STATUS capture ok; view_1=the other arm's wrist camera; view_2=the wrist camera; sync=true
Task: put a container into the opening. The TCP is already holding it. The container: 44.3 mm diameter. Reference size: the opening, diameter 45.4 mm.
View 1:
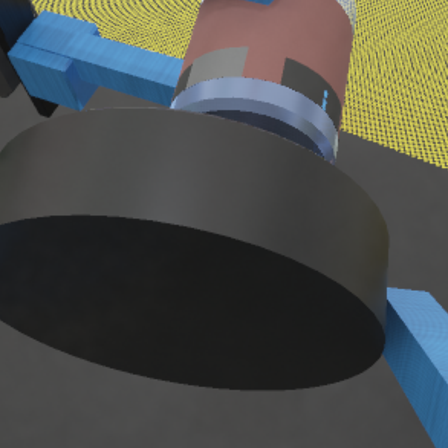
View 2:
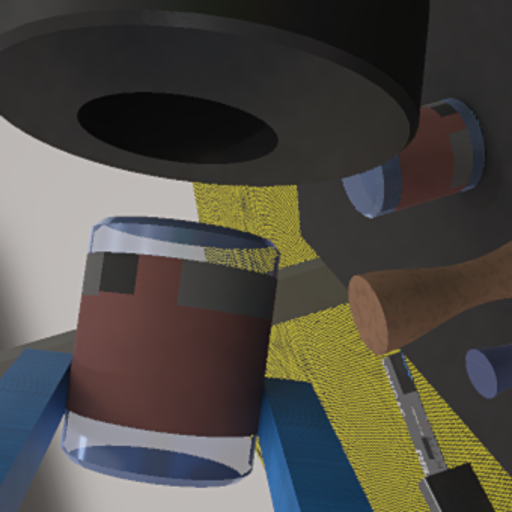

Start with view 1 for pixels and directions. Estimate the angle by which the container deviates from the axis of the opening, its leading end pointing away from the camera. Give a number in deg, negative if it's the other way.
1
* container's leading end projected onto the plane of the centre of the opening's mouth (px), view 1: (233, 233)
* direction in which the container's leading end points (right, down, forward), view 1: [-0.21, 0.85, -0.47]
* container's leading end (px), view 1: (245, 159)
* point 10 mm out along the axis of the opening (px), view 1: (209, 185)
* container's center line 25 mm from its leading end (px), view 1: (262, 83)
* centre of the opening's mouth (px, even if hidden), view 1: (202, 221)
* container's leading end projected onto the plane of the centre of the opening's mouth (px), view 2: (197, 145)
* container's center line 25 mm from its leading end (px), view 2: (172, 340)
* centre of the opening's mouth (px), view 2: (177, 133)

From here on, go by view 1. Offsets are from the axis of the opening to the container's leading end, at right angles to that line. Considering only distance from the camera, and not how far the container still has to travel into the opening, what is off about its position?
It is too far from the camera

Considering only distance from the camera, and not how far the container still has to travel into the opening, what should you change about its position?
Move it closer to the camera
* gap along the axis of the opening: 0.0213 m

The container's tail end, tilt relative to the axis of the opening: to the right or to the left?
right
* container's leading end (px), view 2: (186, 234)

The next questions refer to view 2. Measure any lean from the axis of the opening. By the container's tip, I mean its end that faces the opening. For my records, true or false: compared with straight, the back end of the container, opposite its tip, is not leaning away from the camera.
False

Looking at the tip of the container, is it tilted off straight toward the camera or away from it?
Toward
